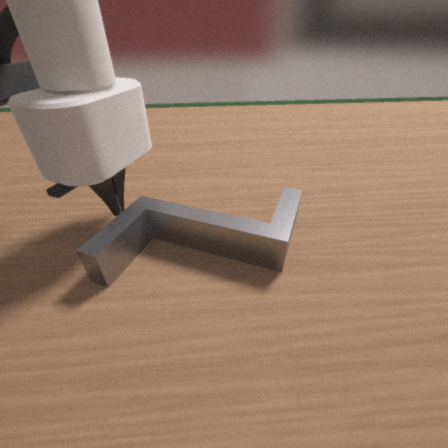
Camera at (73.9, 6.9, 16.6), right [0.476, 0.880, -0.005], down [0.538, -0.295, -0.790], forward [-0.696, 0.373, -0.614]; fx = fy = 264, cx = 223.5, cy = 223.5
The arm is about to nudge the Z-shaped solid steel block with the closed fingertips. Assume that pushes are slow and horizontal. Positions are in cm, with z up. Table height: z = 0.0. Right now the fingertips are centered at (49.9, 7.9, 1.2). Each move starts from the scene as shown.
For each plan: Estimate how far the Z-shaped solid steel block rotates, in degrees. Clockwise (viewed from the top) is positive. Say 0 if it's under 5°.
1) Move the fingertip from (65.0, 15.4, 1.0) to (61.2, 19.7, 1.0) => -18
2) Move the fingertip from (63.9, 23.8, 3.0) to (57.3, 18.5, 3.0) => -10
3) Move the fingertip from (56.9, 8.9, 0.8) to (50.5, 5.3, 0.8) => 14
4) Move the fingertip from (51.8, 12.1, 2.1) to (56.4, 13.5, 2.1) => -12
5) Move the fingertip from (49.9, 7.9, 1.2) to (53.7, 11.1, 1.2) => 0
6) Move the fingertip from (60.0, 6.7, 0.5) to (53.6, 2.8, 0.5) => 19
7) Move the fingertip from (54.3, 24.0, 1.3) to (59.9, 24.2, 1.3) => 12
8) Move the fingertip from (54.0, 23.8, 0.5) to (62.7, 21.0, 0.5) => 30
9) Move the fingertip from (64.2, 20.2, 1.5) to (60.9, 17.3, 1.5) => 0
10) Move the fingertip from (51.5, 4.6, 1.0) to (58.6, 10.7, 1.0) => -13
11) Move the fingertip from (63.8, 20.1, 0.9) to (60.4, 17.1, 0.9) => 0
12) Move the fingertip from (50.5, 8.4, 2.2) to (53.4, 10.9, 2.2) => 0
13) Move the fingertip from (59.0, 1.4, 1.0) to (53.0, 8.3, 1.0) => 24
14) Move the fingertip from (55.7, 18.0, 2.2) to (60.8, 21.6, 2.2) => 7
